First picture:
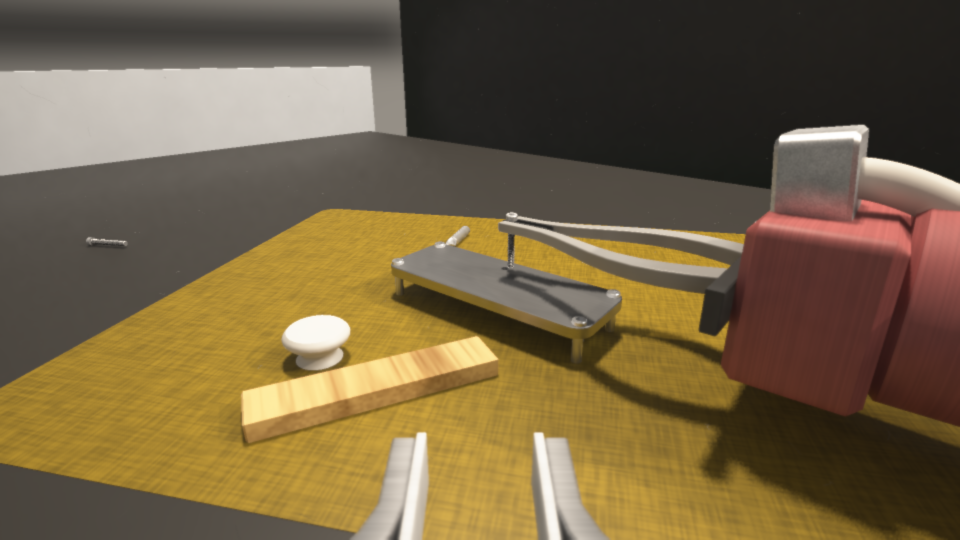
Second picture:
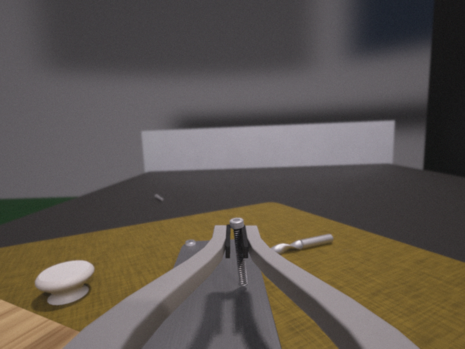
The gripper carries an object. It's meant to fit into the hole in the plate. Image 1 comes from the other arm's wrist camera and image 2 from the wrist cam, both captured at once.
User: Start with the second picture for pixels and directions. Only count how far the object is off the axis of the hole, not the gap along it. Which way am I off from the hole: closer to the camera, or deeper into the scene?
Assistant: Closer to the camera.

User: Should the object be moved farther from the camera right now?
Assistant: Yes

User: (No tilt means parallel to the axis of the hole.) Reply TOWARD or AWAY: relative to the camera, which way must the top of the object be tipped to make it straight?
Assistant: AWAY

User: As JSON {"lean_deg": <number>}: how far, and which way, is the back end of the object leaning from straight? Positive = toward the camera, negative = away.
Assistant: {"lean_deg": 3}

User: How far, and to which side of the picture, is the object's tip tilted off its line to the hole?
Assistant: 4° to the right

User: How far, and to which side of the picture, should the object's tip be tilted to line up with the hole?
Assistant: 4° to the left

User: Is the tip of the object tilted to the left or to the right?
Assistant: The tip is tilted to the right.
